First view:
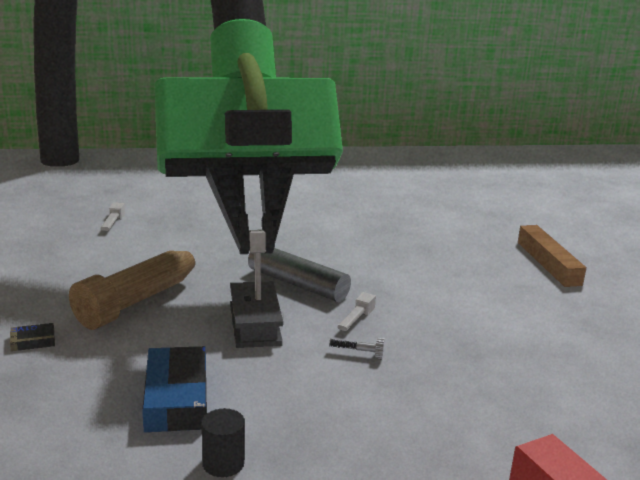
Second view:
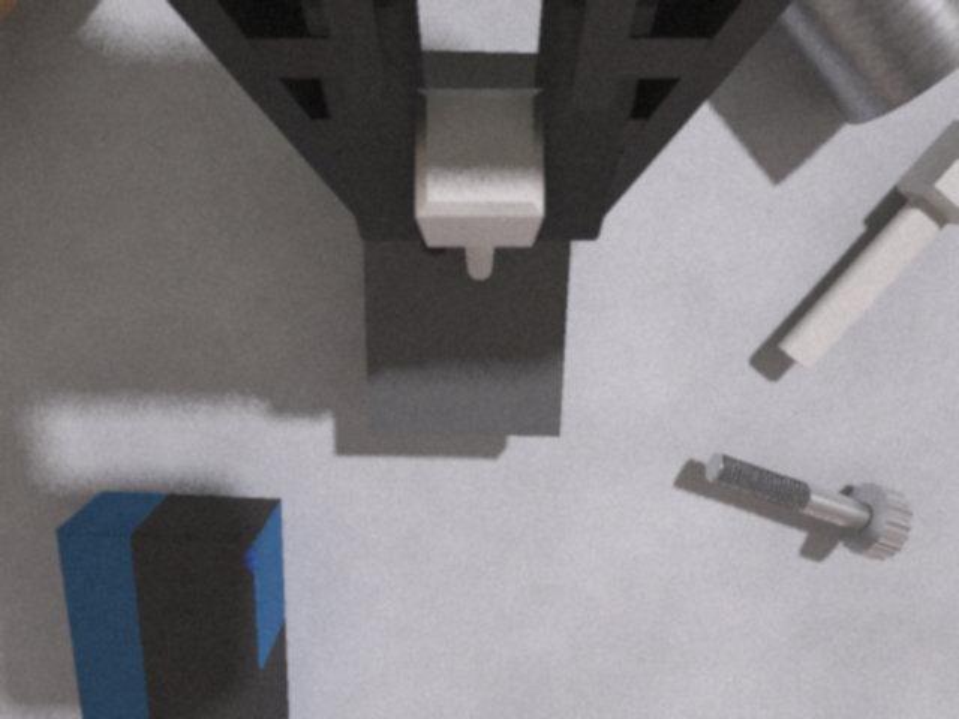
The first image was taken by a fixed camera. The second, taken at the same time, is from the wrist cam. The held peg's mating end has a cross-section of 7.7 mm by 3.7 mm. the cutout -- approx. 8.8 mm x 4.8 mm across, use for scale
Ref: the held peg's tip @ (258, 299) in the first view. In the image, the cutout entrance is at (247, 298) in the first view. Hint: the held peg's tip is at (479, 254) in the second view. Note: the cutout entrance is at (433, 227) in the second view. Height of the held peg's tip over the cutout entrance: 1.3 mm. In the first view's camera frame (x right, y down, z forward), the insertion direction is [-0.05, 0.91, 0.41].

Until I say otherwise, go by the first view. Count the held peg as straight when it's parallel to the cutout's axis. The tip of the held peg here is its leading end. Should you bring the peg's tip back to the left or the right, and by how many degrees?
The left, 2°
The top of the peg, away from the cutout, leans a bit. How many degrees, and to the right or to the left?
2° to the left
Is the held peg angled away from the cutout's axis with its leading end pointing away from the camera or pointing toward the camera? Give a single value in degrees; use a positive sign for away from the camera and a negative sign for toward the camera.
-17
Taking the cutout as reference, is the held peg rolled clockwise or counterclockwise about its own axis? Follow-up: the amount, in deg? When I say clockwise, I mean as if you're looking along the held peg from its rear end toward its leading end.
counterclockwise, 1°
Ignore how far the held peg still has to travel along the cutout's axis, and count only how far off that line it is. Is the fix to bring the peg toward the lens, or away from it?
Away from the lens, 3.1 mm.
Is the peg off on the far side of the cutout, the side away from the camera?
No
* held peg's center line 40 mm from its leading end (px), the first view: (257, 243)
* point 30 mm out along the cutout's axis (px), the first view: (248, 261)
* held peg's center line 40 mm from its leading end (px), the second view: (479, 181)
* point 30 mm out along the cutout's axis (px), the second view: (416, 249)
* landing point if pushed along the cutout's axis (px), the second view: (479, 253)
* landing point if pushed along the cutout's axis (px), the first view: (258, 300)
